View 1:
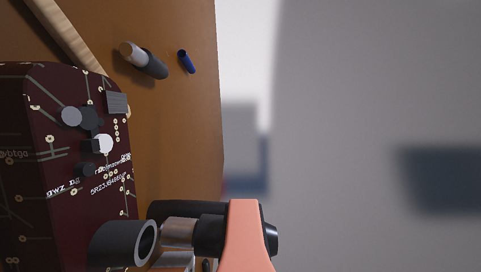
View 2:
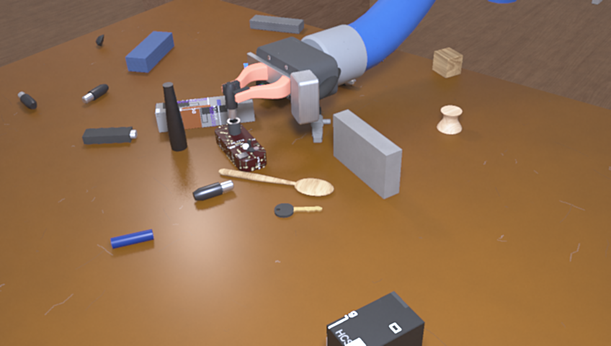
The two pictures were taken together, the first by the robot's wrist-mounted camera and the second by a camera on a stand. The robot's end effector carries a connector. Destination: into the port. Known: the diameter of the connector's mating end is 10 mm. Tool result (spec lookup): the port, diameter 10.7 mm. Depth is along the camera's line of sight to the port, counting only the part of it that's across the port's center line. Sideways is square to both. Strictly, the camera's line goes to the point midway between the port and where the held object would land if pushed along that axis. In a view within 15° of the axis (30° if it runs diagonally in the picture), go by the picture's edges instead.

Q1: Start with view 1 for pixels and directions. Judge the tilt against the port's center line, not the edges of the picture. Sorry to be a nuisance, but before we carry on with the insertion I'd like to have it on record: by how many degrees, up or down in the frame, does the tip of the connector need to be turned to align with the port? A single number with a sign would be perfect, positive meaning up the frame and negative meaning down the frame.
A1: -5°

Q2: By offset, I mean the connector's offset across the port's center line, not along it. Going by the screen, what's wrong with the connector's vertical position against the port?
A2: It's high

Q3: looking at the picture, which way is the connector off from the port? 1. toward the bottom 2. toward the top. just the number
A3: 2
